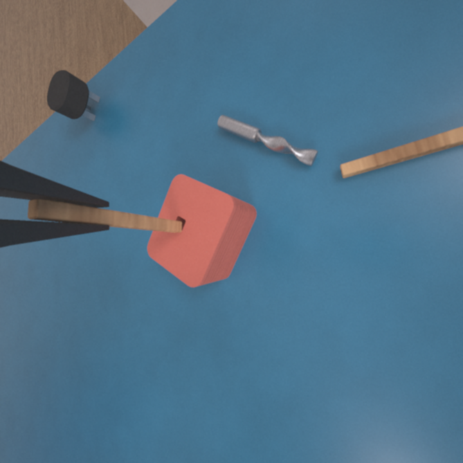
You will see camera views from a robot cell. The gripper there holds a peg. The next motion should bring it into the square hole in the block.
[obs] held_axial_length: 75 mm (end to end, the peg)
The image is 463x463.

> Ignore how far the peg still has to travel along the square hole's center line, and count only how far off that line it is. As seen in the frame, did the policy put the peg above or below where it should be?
Below
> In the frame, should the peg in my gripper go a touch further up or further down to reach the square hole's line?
up
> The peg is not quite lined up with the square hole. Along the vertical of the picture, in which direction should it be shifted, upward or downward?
Upward
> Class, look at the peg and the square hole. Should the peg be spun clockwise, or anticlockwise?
clockwise
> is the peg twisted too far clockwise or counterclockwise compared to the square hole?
counterclockwise
